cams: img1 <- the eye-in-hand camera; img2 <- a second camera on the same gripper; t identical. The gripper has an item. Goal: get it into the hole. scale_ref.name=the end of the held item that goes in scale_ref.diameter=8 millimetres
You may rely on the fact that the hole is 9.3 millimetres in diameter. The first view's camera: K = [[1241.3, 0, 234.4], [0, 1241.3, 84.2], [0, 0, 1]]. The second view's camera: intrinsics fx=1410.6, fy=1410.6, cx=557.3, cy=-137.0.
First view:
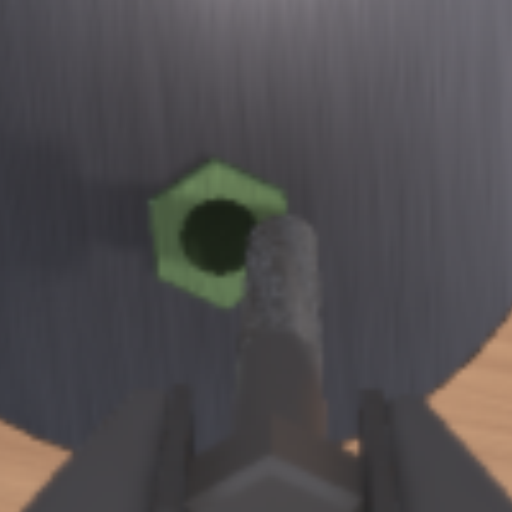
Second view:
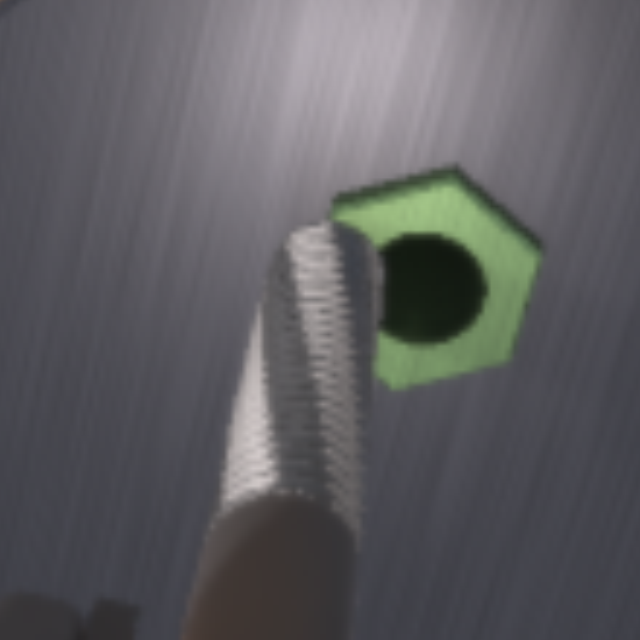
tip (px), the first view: [282, 245]
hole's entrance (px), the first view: [220, 237]
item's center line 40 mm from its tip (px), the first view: [277, 429]
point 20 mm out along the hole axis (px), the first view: [213, 299]
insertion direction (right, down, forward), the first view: [0.02, -0.19, 0.98]
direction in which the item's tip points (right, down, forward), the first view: [0.05, -0.25, 0.97]
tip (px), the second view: [326, 269]
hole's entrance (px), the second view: [422, 289]
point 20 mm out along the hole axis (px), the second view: [403, 481]
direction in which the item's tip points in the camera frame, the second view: [-0.08, -0.21, 0.97]
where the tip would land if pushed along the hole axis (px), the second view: [329, 256]
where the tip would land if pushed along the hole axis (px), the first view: [281, 240]
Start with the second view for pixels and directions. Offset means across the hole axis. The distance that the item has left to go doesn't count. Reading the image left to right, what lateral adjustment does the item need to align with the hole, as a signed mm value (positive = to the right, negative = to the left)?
+6.9 mm
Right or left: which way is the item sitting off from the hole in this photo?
left
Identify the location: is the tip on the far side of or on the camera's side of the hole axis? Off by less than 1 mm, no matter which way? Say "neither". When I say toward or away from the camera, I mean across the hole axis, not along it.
camera's side
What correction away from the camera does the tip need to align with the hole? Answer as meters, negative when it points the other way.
0.0016
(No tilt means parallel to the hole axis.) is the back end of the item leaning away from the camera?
no
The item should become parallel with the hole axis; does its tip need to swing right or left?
right
